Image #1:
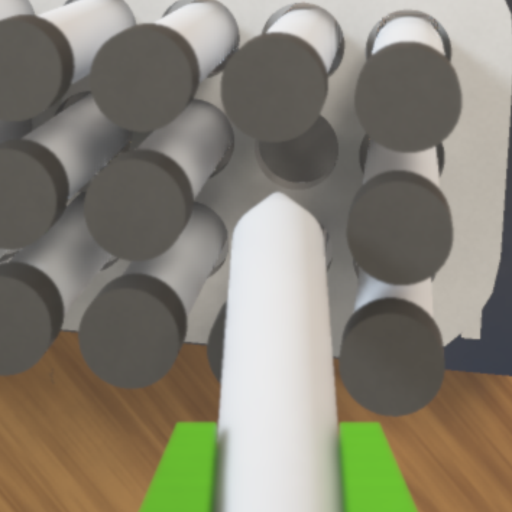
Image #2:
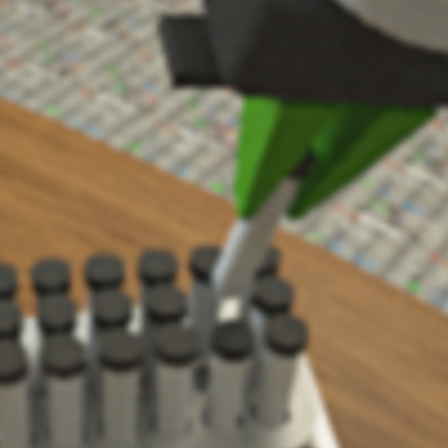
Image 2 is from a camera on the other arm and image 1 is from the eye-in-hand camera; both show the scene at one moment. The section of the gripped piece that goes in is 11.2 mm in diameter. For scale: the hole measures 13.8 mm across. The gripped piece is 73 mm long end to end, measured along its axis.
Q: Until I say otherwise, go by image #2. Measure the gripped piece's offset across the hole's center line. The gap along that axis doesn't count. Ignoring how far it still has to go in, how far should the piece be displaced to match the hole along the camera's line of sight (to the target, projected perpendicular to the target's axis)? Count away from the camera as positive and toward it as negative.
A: -1.9 mm
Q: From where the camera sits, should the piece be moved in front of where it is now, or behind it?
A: in front
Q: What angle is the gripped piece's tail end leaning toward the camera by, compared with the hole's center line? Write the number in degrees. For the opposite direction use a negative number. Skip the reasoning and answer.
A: +10.1
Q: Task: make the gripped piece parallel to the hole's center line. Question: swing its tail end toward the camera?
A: No
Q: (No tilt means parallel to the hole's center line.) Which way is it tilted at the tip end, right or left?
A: left
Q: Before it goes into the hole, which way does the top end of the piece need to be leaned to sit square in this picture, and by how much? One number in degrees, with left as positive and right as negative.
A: 10.6°
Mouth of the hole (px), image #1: [296, 148]
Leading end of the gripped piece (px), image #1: [278, 202]
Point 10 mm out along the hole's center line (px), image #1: [290, 163]
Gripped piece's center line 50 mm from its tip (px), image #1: [278, 481]
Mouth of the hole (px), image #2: [210, 379]
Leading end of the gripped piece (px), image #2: [222, 298]
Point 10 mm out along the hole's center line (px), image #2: [213, 359]
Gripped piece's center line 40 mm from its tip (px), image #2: [258, 221]
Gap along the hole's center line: 36.8 mm
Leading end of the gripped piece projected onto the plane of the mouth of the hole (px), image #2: [212, 375]
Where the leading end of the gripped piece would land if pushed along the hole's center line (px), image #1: [303, 138]
